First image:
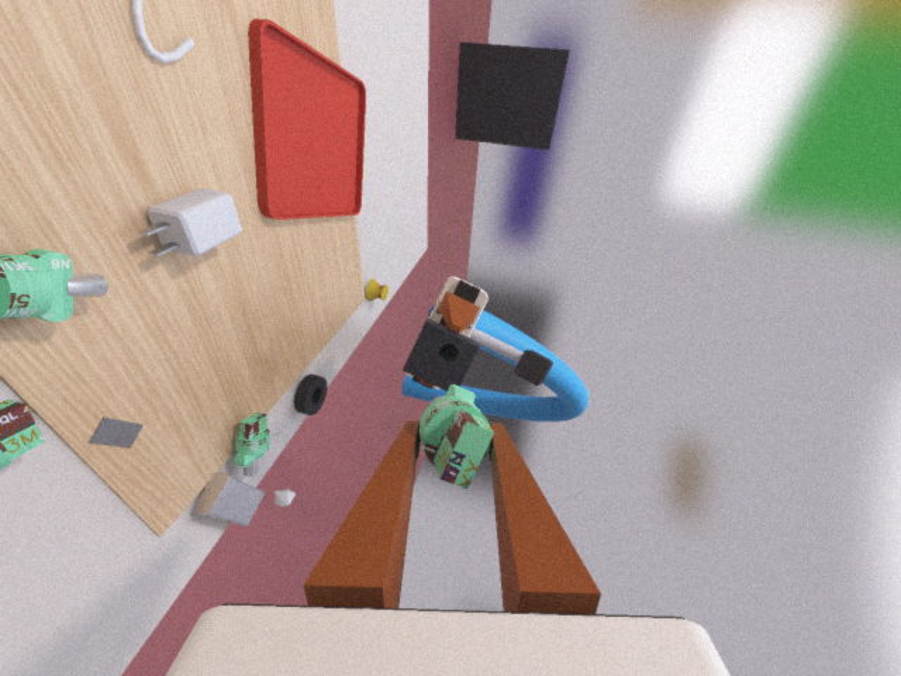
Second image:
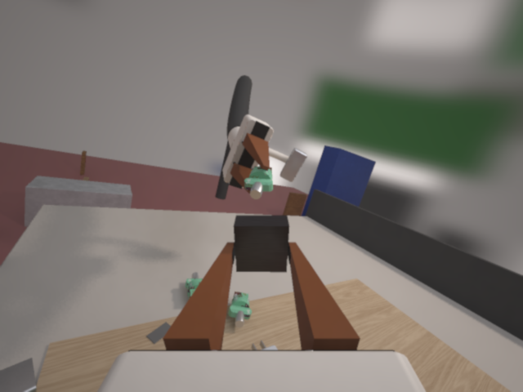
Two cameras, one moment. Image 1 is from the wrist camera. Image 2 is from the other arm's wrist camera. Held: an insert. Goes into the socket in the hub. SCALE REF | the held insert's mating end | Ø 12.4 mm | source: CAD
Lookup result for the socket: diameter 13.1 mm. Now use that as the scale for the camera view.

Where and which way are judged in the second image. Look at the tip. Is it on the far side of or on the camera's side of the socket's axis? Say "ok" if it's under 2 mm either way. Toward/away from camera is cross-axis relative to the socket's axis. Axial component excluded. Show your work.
The second image: tip at [255, 194], socket at [269, 234]
The first image: tip at [440, 408], socket at [448, 353]
Let g be the gap along the axis, d the offset away from the second image's camera, and s the offset to the right in the second image
s ≈ -12.7 mm
In the second image it looks 41.7 mm out along the axis: 0.57 g - 0.82 d - 0.05 s = 41.7
In the first image it looks -1.3 mm across the axis (right is positive): -0.94 d + 0.33 s = -1.3
Solving: g = 67.6 mm, d = -3.1 mm
Final answer: Camera's side
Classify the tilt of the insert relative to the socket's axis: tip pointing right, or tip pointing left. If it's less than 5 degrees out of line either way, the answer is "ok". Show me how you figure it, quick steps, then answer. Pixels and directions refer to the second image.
Tip at [255, 194]
50 mm back along its center line: [262, 172]
If it were straight, that would be at [256, 178]
The difference has a component of 5.7 px right
At about 0.79 px/mm, that's 5.7 / 0.79 = 7.2 mm
Its back end leans asin(7.2 / 50) = 8° that way, so its tip points left
Final answer: Left
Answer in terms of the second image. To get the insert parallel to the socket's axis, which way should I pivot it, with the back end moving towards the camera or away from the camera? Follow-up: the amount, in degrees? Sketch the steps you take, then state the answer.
Tip at [255, 194]
50 mm back along its center line: [262, 172]
If it were straight, that would be at [256, 178]
The difference has a component of 6.1 px towards the camera
At about 0.75 px/mm, that's 6.1 / 0.75 = 8.1 mm
Its back end leans asin(8.1 / 50) = 9° that way, so its tip points away from the camera
Final answer: Away, 9 degrees
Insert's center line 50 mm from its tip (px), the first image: [463, 448]
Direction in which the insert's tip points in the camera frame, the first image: [-0.19, -0.11, 0.98]
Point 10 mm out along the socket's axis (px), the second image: [268, 227]
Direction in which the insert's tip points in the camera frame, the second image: [-0.15, 0.55, -0.82]
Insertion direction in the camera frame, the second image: [-0.01, 0.41, -0.91]
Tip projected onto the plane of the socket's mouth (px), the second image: [252, 230]
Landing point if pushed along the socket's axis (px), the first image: [445, 371]
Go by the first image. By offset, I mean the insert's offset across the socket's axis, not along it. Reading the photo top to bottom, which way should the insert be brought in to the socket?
Toward the top
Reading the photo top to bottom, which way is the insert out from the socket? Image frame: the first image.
Toward the bottom
